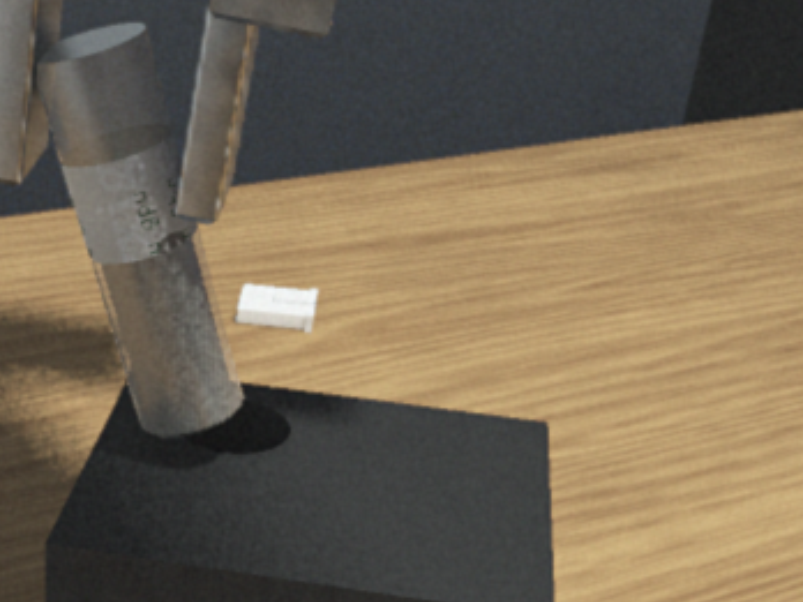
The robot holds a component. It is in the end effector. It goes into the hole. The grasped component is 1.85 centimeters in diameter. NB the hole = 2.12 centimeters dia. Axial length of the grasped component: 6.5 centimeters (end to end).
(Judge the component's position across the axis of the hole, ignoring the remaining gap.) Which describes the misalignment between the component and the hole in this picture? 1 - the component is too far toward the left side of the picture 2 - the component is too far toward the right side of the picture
1
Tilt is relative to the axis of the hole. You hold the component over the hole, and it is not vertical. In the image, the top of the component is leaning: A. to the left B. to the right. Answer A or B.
A
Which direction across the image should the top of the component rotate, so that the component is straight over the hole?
Right
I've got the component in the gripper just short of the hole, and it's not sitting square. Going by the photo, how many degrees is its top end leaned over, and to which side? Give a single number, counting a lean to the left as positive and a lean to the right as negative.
17.9°
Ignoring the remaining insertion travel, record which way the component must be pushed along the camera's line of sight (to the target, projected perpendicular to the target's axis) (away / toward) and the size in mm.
Away, 10.2 mm
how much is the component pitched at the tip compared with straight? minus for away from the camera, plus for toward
+1.8°
